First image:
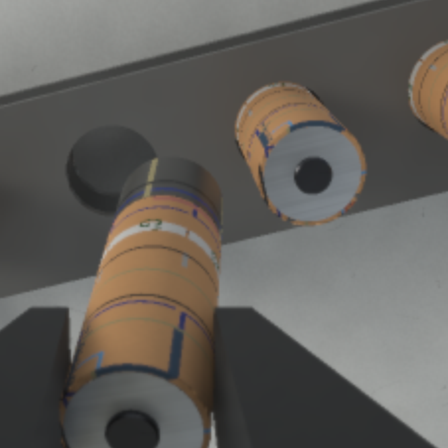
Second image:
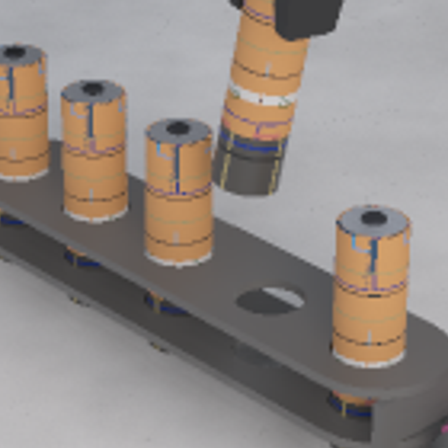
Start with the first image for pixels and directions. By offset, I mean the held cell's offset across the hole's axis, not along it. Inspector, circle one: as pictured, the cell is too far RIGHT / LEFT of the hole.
Right
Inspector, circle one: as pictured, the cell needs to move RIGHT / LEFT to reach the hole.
Left
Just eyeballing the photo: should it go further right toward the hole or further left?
It should go further left.
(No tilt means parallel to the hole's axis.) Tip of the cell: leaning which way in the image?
Right
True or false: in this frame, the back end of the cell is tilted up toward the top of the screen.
False
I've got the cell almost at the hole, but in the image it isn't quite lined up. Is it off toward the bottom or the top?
top
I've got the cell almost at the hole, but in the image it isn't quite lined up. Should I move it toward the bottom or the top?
bottom
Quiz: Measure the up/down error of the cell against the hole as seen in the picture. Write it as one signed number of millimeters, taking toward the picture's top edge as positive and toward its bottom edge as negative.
+1.5 mm
